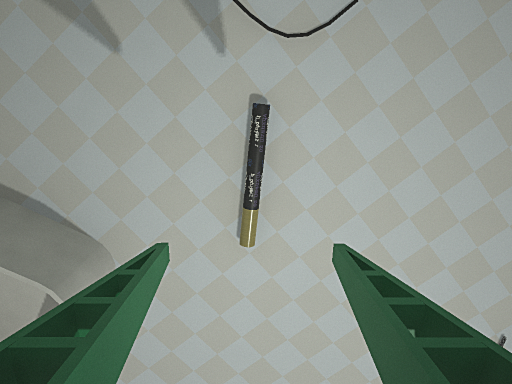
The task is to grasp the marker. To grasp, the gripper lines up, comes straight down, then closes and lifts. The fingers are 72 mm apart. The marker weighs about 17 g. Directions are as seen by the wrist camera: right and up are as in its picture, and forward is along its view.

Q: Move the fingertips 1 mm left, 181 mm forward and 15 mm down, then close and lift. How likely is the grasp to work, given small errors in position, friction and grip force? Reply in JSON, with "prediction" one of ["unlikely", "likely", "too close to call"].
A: {"prediction": "likely"}
